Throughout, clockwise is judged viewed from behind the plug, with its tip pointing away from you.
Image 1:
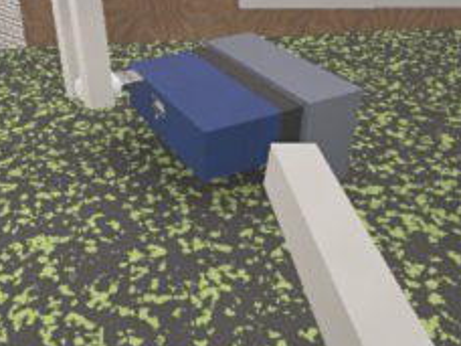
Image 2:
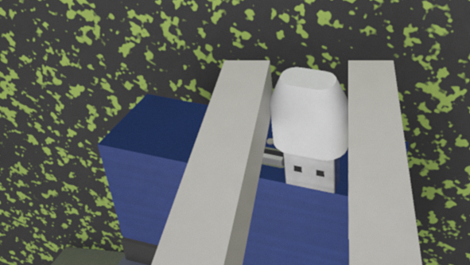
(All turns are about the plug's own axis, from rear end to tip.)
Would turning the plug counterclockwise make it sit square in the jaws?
yes
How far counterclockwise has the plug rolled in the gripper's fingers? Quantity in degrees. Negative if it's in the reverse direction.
-15
